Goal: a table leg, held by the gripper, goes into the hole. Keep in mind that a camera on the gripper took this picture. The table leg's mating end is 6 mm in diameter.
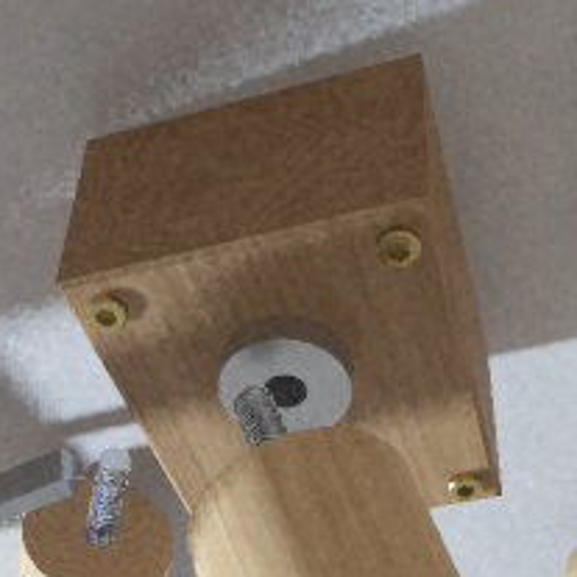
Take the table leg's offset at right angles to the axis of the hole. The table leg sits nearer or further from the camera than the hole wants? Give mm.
Nearer, 3.0 mm.

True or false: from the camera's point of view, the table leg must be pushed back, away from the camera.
True

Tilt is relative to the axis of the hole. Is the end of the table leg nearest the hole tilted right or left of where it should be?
left

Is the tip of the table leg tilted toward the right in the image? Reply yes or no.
no

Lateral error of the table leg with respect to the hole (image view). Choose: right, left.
Left

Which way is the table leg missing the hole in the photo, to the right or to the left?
It's missing it to the left.

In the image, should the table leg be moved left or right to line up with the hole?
Right

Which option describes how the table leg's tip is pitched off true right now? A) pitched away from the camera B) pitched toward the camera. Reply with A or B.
A
